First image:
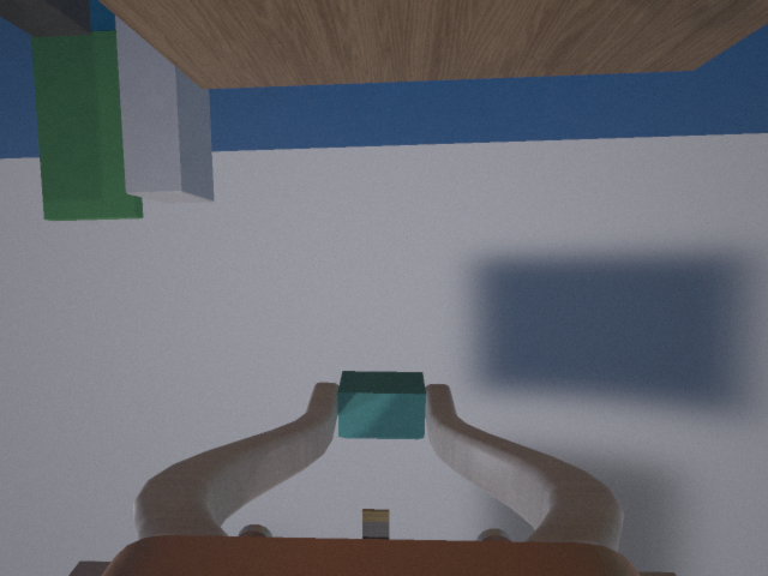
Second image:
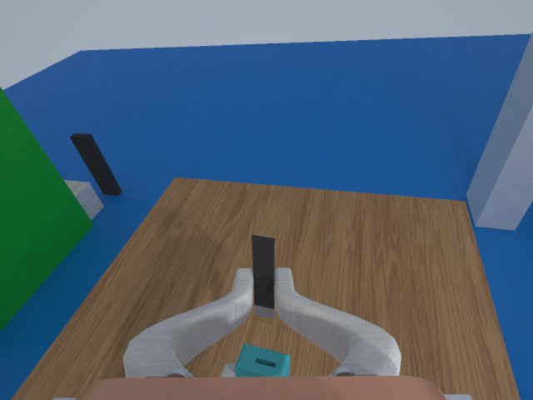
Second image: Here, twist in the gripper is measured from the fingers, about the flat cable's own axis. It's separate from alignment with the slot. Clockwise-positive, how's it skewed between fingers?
+16°
